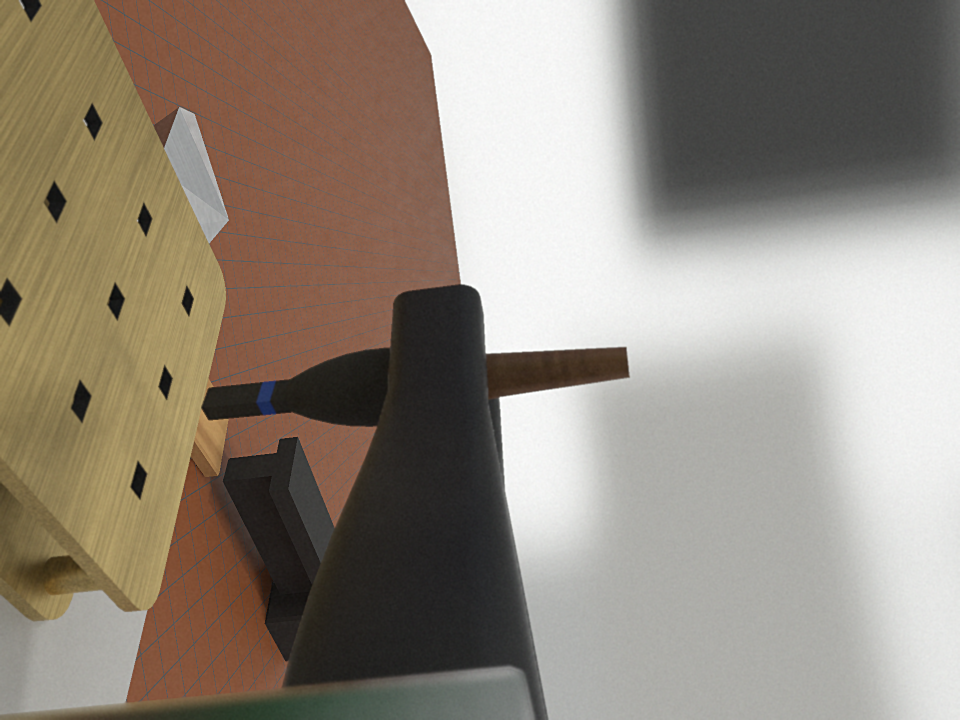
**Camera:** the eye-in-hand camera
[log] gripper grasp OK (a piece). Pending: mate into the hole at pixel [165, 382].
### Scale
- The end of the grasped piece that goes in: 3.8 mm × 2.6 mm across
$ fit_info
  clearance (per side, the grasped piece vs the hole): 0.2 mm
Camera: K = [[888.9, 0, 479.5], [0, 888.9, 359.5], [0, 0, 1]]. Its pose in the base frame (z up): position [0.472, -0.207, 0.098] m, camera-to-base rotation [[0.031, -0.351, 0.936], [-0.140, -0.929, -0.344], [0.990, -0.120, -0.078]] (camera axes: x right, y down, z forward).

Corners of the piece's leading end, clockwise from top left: [208, 387], [215, 400], [208, 420], [200, 407]
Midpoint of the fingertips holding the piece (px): [449, 347]
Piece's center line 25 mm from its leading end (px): [382, 386]
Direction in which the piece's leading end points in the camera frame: [-0.98, 0.10, 0.17]
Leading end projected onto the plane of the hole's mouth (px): [147, 411]
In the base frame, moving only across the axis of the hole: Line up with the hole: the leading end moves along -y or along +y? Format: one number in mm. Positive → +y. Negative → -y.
1
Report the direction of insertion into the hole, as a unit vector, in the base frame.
[0.00, 0.00, -1.00]
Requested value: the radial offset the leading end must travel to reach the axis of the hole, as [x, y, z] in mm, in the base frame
[7.8, 1.2, 0.0]
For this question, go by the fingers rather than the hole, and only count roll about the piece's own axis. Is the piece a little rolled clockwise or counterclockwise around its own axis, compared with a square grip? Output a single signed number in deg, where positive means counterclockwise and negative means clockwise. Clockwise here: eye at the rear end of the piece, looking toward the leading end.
0
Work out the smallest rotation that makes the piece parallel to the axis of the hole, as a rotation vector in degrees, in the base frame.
[1, 5, 0]
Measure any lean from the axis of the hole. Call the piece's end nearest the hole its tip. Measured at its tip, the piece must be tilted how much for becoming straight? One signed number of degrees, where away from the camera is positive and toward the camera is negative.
-5°
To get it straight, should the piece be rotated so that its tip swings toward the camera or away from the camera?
Toward the camera
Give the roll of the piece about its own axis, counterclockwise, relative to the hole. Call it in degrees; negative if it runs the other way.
-4
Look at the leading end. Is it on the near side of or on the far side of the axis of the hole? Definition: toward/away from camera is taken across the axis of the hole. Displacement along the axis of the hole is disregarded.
Near side
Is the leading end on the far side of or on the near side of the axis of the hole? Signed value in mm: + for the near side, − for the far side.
7
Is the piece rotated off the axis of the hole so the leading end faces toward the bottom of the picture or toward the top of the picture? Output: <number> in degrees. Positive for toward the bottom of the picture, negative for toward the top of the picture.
-1
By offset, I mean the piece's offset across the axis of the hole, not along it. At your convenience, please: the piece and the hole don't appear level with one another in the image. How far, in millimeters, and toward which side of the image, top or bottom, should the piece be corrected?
Toward the top, 4 mm
